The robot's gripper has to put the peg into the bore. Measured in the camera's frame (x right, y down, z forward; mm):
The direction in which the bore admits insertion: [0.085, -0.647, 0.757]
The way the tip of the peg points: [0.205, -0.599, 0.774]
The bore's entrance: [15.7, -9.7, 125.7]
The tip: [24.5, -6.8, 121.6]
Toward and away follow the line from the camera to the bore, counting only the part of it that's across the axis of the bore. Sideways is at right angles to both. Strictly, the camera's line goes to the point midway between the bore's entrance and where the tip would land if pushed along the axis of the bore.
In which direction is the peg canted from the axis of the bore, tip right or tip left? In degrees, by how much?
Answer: right, 6.4°

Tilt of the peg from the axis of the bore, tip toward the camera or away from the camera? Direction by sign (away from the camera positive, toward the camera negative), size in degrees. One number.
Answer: 3.8

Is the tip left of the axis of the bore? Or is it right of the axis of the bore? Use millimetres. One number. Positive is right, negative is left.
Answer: 9
